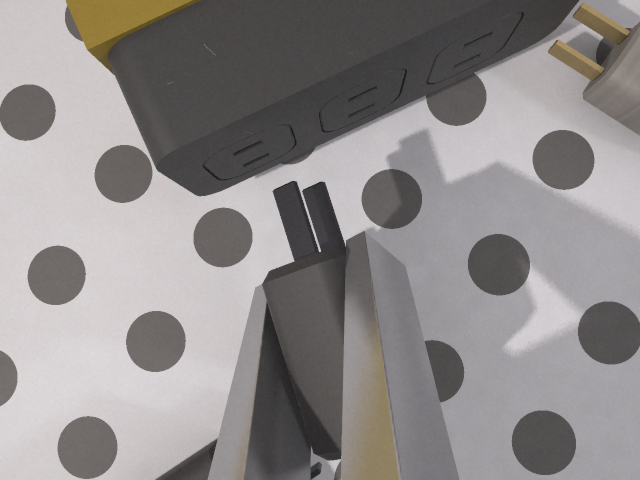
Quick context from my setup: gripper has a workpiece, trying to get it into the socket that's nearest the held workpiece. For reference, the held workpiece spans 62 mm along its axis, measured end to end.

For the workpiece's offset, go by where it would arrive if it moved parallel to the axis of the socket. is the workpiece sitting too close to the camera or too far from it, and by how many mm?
too close to the camera, 2 mm
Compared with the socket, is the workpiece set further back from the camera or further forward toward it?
Further forward
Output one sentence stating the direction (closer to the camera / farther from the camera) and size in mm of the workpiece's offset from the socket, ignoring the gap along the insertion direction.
The workpiece is 2 mm closer to the camera.
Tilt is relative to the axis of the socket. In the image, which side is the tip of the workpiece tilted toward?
Right
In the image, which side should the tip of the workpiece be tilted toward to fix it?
Left
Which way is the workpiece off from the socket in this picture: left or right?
right
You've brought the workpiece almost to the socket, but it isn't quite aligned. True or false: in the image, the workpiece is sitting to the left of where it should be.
False
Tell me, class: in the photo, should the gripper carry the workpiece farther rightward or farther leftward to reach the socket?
It should carry it farther leftward.
